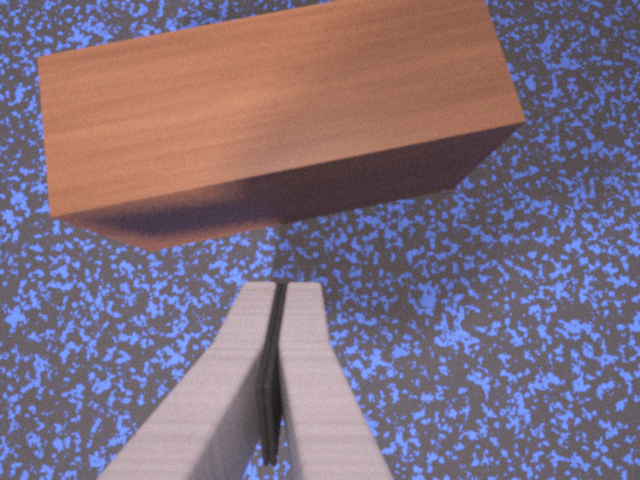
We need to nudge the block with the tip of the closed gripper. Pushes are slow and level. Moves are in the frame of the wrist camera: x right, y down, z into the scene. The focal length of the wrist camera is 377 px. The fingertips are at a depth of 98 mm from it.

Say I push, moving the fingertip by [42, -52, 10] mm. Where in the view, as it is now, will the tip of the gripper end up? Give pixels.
[433, 129]

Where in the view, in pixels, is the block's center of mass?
[286, 135]

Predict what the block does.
It slides, and turns counterclockwise by about 20° (seen from above).
